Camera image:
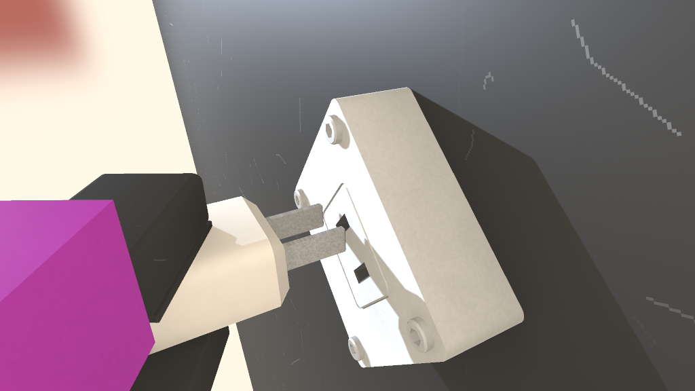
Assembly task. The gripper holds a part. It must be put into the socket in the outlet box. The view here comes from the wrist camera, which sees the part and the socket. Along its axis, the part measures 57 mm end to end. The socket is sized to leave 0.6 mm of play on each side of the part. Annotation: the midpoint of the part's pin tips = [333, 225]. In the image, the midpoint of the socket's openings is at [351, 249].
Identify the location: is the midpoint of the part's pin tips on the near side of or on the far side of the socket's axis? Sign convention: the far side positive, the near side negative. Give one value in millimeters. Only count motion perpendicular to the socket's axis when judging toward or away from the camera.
0.7
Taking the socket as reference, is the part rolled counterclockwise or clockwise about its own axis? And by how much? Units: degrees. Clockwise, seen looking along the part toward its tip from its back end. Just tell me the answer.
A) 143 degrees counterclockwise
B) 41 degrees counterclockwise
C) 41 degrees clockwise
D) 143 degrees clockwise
B
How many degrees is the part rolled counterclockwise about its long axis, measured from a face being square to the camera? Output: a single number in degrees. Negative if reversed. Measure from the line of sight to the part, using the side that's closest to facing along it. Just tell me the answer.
-34
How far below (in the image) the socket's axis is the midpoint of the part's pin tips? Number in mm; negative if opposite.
-6.8
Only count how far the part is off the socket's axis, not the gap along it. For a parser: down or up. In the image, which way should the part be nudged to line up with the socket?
down
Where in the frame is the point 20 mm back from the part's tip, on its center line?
[253, 249]
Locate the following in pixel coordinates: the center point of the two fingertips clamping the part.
[173, 261]
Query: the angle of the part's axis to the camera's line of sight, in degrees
70
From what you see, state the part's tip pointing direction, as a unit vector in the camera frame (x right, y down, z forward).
[0.89, -0.24, 0.39]
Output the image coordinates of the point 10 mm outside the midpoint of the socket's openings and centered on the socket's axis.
[314, 261]
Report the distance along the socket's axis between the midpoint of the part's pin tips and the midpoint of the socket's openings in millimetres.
2.6 mm
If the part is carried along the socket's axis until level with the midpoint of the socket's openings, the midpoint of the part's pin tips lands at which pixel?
[342, 223]
